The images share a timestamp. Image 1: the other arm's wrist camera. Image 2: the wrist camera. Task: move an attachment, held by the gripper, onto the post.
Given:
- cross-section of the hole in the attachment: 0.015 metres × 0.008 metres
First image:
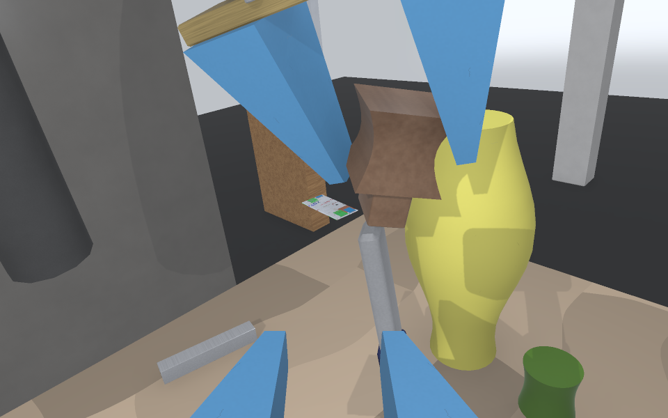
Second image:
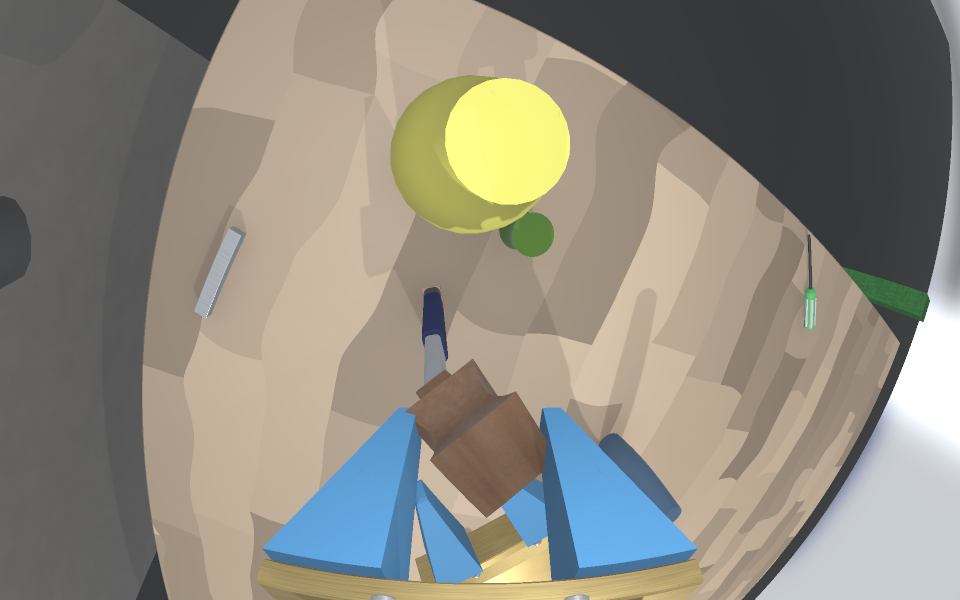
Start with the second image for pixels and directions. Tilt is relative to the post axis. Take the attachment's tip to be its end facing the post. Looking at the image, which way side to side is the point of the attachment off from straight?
Left
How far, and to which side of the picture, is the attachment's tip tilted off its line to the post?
19° to the left
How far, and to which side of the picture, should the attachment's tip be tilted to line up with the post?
19° to the right
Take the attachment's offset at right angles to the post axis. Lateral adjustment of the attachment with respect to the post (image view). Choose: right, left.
Left
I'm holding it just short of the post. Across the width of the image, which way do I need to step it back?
To the left.
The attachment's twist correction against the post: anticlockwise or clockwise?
The twist correction is clockwise.
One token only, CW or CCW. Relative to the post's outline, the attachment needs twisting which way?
CW
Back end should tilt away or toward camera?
away
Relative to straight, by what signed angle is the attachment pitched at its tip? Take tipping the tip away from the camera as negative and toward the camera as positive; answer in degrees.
-4°
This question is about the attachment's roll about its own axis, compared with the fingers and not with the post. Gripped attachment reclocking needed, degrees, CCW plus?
-31°
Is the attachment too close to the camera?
Yes.
